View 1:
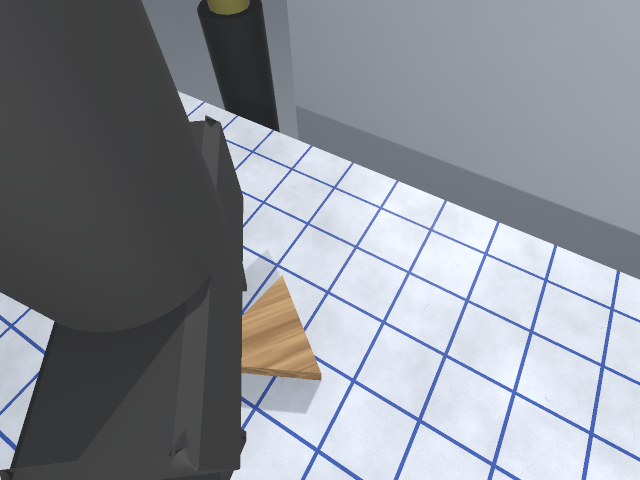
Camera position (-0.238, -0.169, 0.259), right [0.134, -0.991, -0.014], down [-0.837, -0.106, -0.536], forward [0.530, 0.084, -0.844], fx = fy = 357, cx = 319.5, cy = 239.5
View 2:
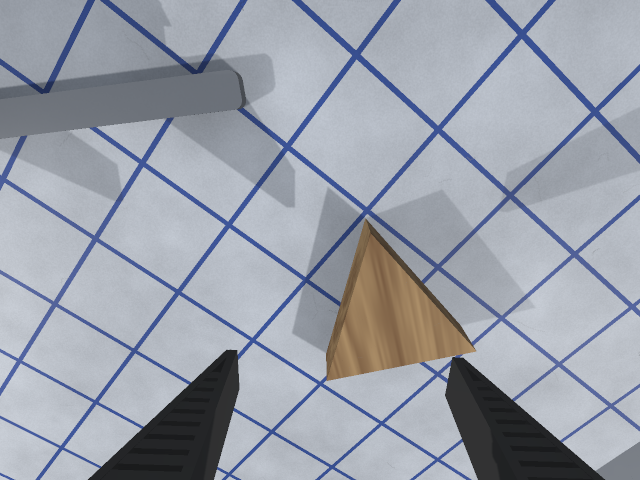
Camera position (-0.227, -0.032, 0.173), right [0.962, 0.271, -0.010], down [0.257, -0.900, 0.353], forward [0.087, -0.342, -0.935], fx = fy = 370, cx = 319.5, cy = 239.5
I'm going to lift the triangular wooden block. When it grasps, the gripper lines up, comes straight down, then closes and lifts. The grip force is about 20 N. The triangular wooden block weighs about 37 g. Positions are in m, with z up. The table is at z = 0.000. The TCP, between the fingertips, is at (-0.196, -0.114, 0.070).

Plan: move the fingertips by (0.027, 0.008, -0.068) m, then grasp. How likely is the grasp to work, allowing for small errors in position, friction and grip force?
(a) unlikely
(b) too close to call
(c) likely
b
